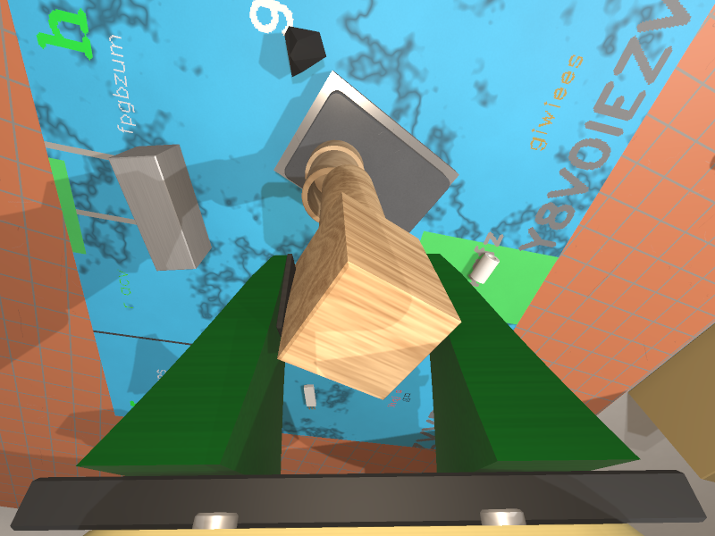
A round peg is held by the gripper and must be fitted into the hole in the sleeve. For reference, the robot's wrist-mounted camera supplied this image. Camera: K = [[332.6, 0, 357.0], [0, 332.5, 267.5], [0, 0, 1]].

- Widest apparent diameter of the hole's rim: 50 px
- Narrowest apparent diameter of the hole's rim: 47 px
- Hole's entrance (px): [332, 198]
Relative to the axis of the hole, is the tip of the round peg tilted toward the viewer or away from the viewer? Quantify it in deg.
Away, 1 degree
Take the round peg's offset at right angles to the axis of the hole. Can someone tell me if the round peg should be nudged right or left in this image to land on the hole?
It should be nudged left.
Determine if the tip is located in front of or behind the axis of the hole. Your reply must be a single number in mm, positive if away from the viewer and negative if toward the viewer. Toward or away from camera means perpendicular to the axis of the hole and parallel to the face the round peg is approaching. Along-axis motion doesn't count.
-6.1
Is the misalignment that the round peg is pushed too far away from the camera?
No
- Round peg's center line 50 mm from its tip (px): [355, 250]
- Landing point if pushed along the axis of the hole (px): [347, 185]
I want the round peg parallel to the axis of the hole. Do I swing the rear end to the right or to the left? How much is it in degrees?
Left, 3 degrees
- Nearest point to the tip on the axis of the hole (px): [331, 204]
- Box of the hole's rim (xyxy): [307, 173, 357, 221]
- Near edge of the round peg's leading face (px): [349, 164]
